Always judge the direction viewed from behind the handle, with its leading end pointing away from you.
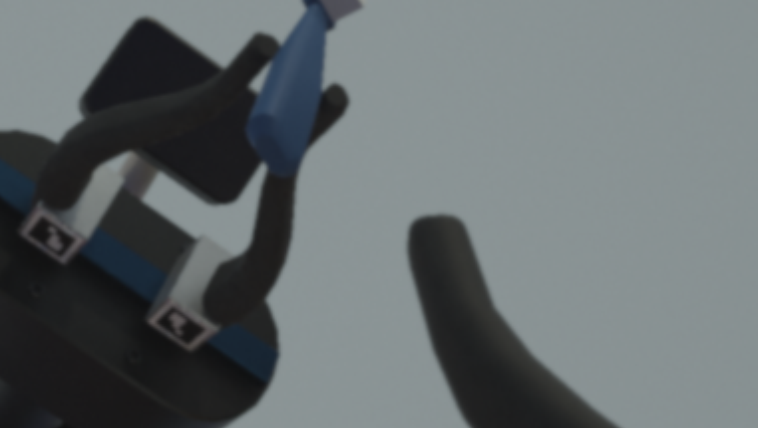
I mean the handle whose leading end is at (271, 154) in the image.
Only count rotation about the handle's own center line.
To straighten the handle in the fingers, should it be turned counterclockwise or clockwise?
Clockwise
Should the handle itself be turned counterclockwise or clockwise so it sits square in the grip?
Clockwise
